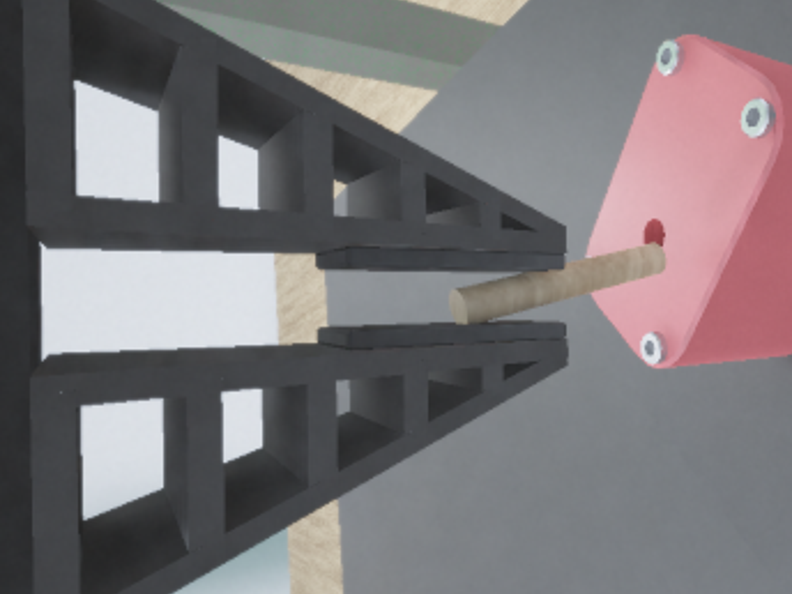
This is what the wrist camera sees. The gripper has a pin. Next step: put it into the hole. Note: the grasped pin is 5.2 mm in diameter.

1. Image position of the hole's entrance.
[653, 236]
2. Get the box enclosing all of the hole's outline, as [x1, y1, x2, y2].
[643, 218, 664, 253]
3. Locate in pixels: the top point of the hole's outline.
[654, 218]
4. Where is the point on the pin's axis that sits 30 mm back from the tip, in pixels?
[489, 300]
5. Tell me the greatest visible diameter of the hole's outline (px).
35 px
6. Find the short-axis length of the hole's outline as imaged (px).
21 px
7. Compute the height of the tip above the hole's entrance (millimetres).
6.6 mm
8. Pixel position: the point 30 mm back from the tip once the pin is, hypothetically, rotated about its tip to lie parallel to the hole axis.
[483, 252]
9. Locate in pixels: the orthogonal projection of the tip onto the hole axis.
[624, 234]
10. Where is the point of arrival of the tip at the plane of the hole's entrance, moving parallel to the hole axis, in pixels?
[685, 259]
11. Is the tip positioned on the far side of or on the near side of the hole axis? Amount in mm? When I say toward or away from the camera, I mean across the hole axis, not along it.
Near side, 9.1 mm
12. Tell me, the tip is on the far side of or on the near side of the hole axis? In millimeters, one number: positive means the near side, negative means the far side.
+9.1
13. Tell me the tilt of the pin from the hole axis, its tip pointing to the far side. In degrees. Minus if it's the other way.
+1.6
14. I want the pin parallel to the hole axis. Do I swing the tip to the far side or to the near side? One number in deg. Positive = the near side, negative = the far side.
+1.6
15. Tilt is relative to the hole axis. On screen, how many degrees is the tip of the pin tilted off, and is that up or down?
12.4°, up
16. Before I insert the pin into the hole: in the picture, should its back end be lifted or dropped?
Lifted
